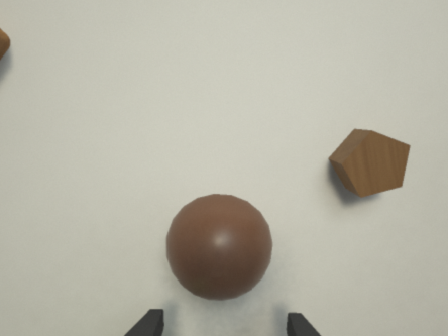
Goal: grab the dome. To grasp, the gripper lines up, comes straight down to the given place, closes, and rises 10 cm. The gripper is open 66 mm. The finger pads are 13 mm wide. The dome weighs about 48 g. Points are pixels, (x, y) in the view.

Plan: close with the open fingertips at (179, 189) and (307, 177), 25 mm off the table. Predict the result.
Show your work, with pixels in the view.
Way in: clear.
Between the pads: nothing. They close 15 mm to the side of it.
Answer: The fingers miss it, and close on air.
